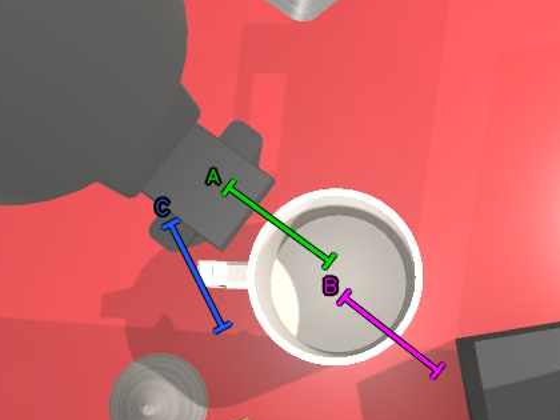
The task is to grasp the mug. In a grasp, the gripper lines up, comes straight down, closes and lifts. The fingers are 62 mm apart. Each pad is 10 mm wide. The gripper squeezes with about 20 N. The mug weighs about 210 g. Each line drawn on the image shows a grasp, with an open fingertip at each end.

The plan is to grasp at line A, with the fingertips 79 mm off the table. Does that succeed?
No
